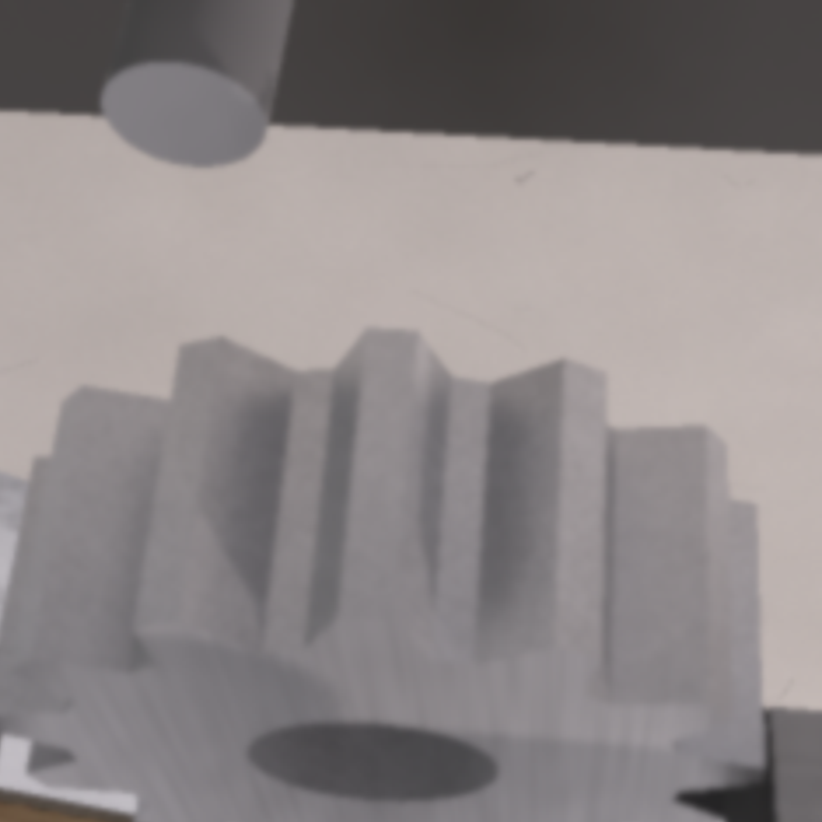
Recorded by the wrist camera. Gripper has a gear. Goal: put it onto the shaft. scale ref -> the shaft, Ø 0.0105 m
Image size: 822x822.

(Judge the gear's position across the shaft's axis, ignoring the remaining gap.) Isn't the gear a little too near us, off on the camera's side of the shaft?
No
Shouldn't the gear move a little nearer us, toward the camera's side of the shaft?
Yes
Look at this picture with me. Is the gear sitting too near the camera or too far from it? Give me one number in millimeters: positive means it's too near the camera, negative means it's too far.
-1 mm
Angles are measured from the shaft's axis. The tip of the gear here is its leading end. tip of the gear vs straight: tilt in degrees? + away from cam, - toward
-2°
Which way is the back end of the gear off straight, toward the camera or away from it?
Away from the camera, by 2°.
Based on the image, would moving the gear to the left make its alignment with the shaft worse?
No
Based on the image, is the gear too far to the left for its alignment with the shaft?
No
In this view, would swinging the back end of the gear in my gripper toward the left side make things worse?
No
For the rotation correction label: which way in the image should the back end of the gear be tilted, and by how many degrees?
Left, 2°
